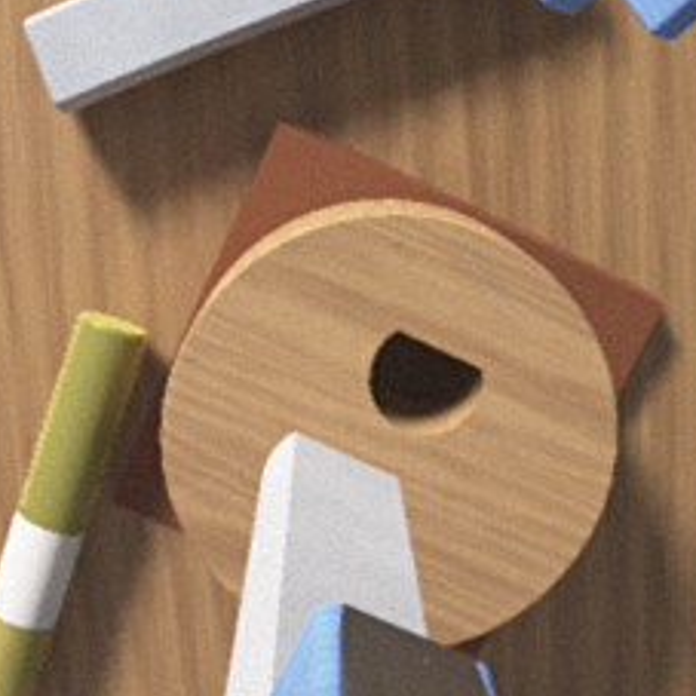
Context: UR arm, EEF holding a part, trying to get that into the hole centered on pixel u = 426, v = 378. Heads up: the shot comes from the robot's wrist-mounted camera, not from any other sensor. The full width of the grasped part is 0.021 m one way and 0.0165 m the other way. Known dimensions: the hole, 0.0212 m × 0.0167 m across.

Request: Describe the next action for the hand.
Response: Move the part 17.7 mm right and 8.1 mm toward the top of the picture. Then push it straight in.
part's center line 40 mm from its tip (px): (330, 587)
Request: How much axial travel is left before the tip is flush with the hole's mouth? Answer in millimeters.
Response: Unclear from nearly end-on: roughly 22 to 46 mm. A look from the side would help.
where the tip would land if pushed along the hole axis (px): (329, 421)
